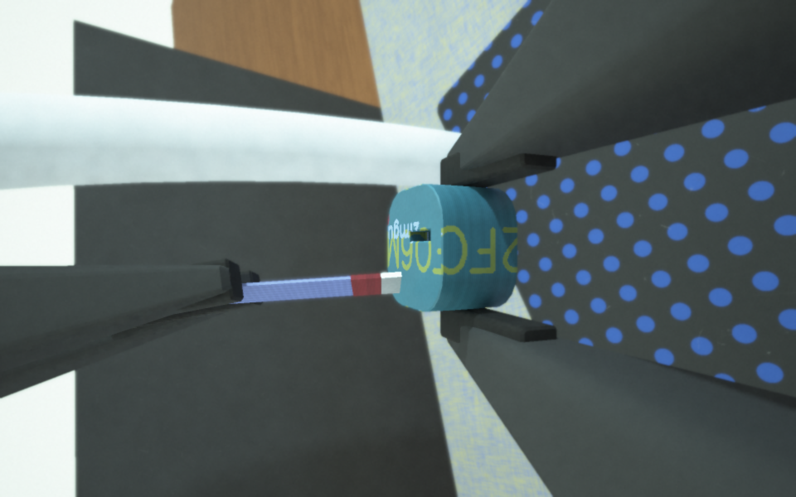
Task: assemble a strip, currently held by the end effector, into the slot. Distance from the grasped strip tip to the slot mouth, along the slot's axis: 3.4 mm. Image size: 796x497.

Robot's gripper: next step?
Tilt the strip's back end 3.0° toward the top of the picture and 18.7° nearer to the camera, pivoting on its leading end. Roll it 28.3° clockwise, as seen from its back end. Shift the strip 0.0096 m toward the top of the picture and 0.0021 m nearer to the camera. Then push it straight in.

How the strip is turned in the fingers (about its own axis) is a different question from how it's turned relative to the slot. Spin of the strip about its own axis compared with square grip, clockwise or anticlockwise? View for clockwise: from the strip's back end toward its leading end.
anticlockwise
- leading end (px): (400, 282)
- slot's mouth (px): (418, 236)
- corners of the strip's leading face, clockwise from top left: (401, 271), (401, 276), (399, 292), (399, 288)
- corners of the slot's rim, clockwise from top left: (408, 231), (430, 229), (430, 240), (408, 241)
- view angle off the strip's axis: 85.6°
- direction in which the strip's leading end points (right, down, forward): [1.00, -0.06, 0.07]
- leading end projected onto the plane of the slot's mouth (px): (415, 282)
